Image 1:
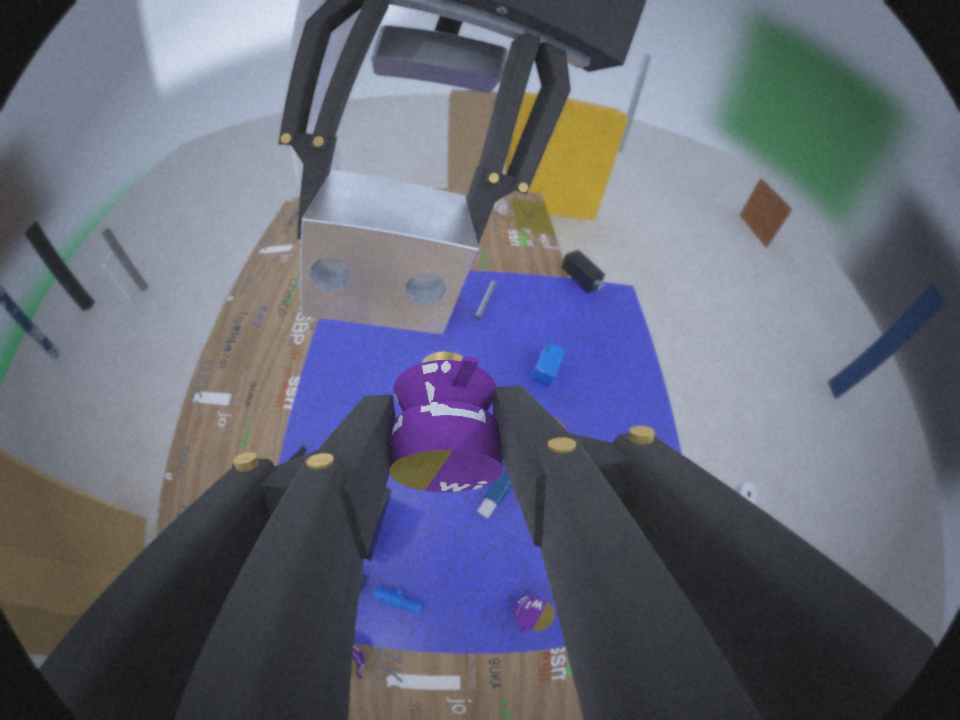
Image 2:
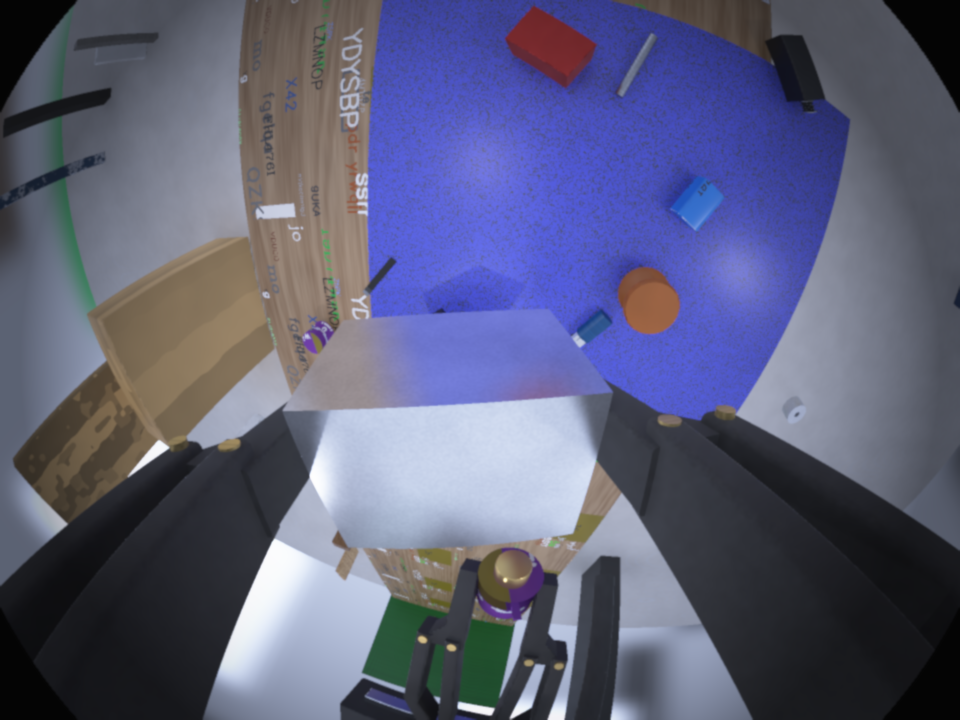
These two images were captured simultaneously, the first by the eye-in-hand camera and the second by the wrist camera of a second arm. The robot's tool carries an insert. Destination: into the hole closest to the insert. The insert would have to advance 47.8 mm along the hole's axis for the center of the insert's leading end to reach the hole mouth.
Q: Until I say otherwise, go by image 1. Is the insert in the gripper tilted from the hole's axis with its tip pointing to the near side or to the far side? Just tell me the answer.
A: Far side
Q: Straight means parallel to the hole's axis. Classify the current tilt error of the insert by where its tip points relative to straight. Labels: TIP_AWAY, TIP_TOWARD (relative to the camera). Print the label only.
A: TIP_AWAY
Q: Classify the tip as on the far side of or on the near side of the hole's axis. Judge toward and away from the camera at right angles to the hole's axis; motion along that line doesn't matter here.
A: Near side
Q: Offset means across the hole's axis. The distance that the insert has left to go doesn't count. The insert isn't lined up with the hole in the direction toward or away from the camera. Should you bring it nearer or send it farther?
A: Farther
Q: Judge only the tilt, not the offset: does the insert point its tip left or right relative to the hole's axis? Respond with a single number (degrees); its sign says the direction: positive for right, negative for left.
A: 4
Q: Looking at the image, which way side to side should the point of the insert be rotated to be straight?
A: Left
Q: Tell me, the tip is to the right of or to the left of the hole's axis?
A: Right
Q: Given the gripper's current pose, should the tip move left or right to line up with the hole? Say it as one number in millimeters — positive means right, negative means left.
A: -4.9
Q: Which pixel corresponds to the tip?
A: (444, 368)
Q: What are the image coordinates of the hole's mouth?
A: (425, 289)
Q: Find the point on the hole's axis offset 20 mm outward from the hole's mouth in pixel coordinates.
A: (427, 322)
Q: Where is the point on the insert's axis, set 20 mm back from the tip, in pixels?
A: (445, 424)
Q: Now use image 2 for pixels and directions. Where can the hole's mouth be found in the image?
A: (511, 483)
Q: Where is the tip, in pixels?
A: (514, 564)
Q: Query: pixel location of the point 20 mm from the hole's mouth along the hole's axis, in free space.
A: (509, 515)
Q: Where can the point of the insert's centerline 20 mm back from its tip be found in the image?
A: (508, 582)
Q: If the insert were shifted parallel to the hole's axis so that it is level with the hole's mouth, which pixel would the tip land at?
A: (522, 500)
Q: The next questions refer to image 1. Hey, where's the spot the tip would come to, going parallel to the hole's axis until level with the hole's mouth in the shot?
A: (436, 275)
